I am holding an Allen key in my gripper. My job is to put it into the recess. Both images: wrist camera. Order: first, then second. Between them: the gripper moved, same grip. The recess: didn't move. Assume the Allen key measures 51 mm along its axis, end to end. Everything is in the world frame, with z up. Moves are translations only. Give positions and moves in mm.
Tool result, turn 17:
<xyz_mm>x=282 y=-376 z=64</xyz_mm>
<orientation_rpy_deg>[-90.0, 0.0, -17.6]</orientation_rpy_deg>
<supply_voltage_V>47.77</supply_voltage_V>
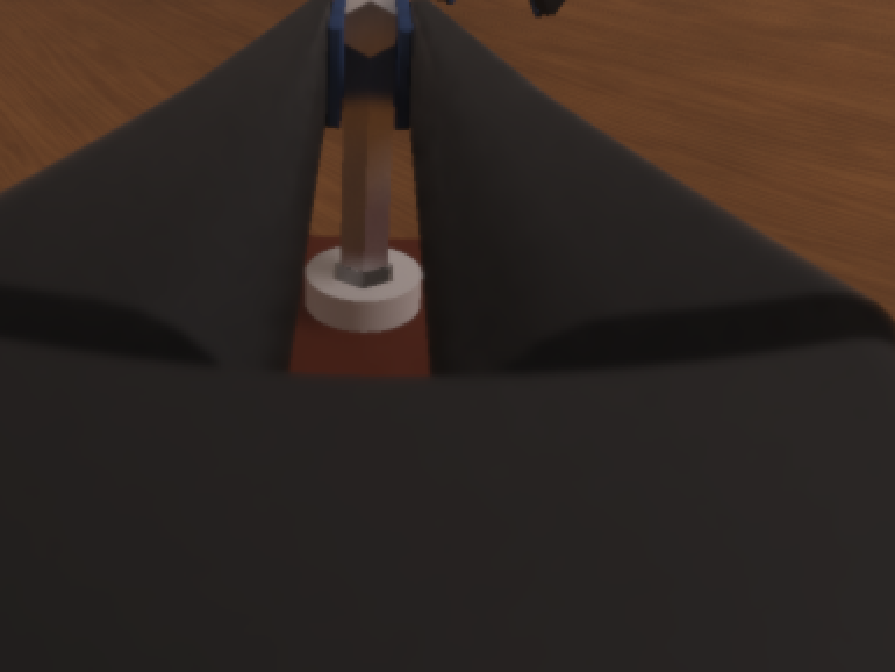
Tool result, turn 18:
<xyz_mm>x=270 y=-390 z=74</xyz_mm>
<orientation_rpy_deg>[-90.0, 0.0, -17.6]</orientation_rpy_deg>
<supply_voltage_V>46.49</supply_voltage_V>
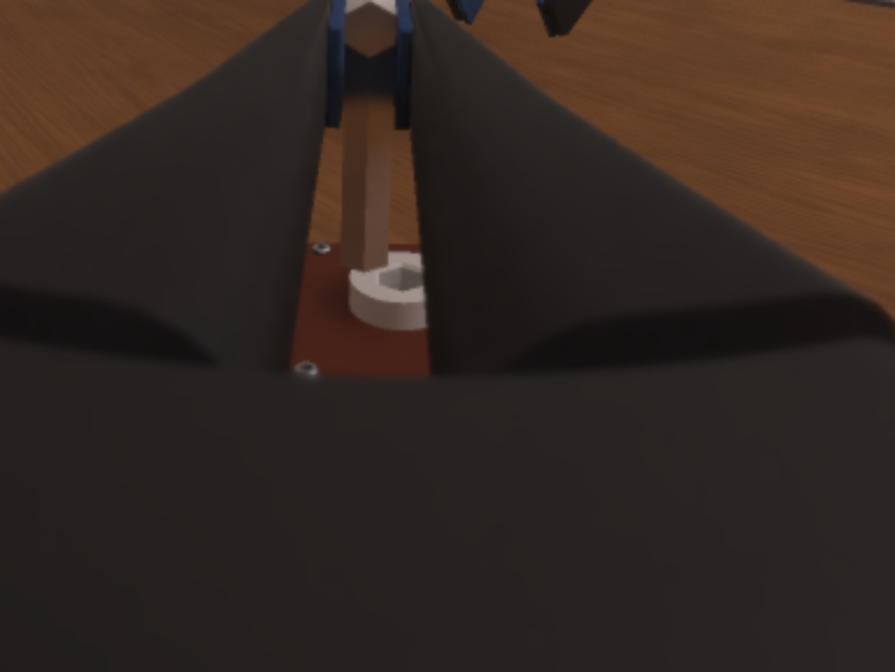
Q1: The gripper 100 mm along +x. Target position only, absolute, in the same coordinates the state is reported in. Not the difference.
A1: x=370 y=-390 z=74
